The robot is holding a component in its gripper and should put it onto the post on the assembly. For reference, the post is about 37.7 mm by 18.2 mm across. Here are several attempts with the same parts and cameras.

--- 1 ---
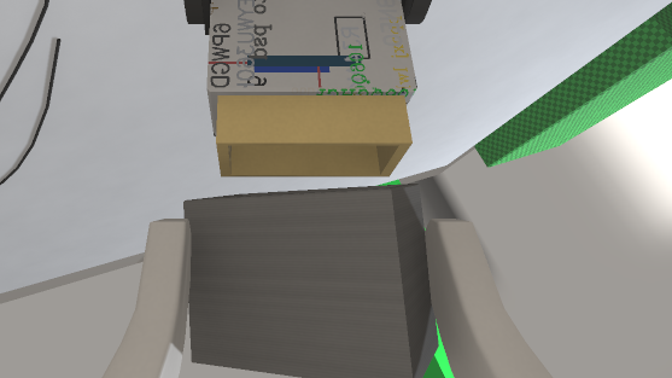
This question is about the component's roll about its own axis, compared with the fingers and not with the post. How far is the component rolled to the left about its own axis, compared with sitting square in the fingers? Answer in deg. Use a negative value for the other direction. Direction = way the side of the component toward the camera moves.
30
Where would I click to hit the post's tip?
(309, 161)

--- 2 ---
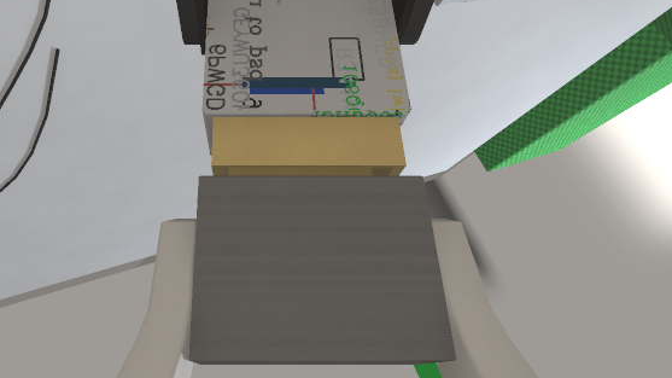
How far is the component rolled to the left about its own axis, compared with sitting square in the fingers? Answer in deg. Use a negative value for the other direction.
0
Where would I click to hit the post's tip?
(304, 181)

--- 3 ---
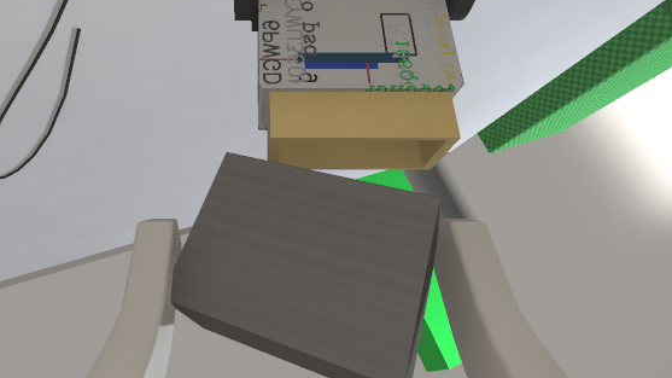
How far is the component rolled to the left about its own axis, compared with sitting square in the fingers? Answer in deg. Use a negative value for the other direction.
17
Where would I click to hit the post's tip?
(356, 154)

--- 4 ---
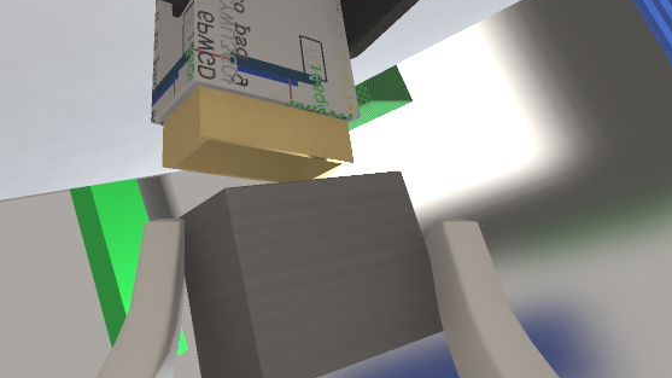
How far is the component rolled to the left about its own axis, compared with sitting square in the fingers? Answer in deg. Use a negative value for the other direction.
-29
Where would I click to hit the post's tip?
(260, 165)

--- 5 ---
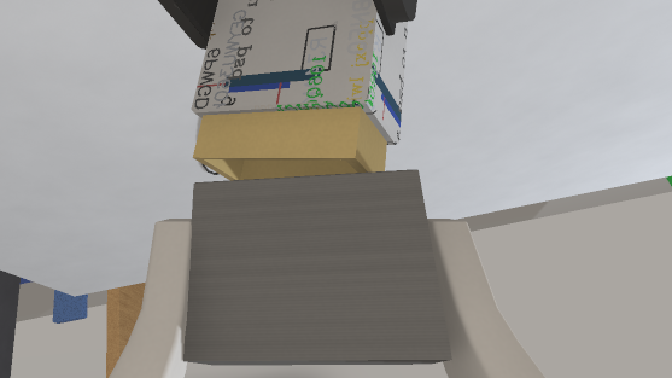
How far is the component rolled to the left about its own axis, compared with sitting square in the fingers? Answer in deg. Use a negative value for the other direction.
9
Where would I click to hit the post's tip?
(285, 172)
